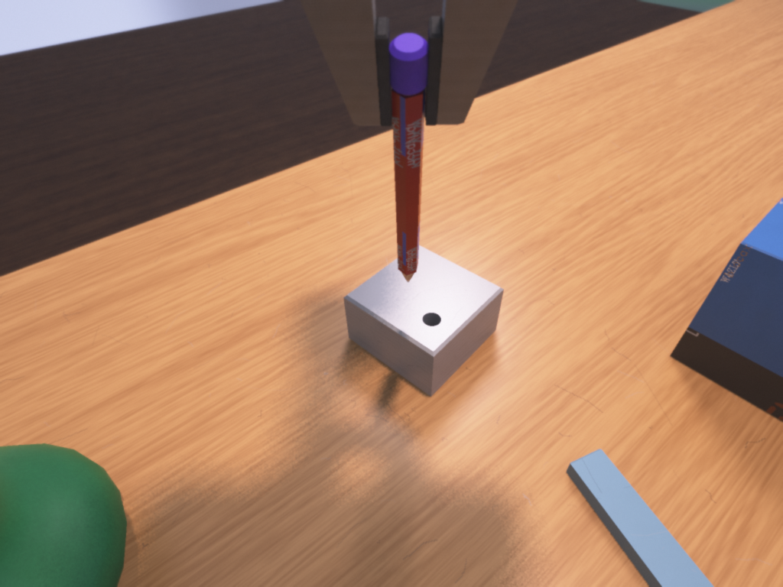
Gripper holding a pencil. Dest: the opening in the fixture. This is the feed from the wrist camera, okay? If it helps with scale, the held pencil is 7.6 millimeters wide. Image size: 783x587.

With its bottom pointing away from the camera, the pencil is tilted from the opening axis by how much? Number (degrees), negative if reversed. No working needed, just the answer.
20
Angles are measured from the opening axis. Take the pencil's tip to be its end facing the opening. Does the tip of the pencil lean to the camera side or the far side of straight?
It leans to the far side, by 20°.
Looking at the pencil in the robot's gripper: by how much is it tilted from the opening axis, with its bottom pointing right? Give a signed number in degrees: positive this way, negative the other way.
-1
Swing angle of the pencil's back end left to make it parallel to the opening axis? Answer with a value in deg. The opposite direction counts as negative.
1
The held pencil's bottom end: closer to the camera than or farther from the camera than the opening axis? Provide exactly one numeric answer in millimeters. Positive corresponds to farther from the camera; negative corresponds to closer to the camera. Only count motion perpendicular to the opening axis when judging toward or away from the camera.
-6.8
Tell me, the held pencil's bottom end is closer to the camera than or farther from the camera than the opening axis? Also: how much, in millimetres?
6.8 mm closer
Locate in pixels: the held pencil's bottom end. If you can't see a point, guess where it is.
(408, 281)
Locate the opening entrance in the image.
(431, 319)
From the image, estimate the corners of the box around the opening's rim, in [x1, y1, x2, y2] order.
[422, 312, 441, 326]
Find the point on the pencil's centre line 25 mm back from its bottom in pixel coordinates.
(408, 246)
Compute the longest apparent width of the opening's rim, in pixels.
19
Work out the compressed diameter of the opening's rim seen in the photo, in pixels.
14
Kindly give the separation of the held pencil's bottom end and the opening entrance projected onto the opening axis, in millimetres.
27.6
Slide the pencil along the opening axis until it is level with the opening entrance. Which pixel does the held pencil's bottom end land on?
(408, 330)
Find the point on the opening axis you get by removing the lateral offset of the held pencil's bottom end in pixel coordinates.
(434, 270)
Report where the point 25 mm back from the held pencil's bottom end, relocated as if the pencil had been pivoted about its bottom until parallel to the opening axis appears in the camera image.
(408, 227)
